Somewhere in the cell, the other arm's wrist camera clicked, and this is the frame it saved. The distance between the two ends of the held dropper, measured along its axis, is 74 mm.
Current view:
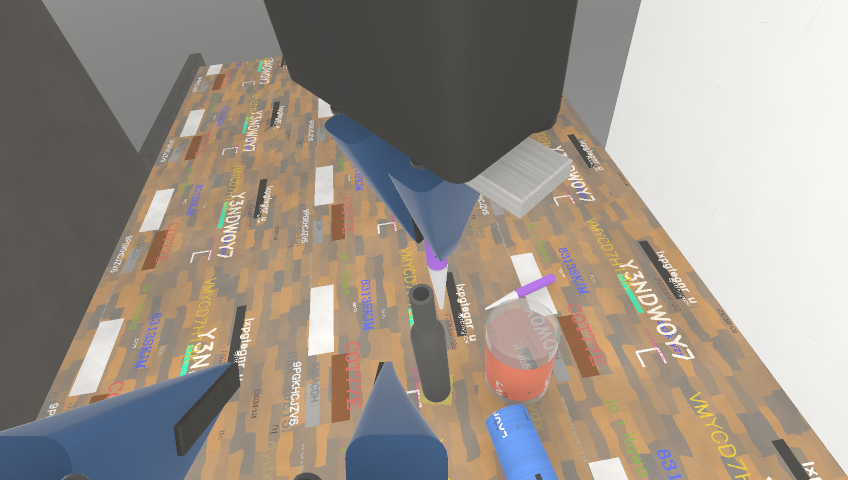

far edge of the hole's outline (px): (420, 286)
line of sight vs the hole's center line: 33.7 degrees
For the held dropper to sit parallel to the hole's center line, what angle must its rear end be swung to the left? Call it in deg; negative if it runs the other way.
0.7
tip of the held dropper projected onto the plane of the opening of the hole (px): (445, 344)
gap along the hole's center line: 35 mm
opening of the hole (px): (420, 293)
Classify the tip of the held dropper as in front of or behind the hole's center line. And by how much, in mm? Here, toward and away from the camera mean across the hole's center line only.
in front, 33 mm
